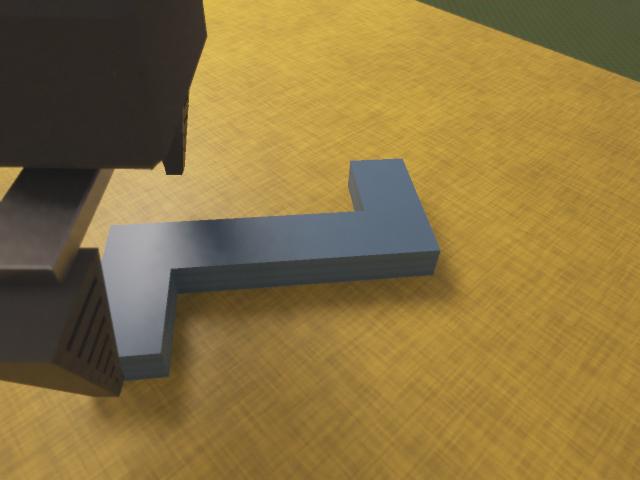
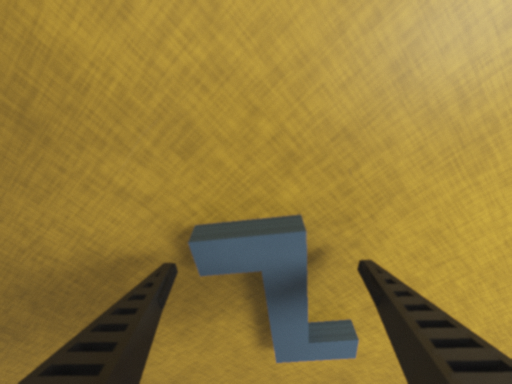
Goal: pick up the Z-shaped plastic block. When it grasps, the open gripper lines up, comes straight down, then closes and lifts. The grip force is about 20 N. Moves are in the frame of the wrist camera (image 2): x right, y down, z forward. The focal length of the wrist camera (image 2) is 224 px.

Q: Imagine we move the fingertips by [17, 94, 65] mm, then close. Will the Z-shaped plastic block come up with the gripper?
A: No.

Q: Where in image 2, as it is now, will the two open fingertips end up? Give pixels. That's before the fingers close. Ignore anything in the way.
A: [225, 355] and [341, 354]
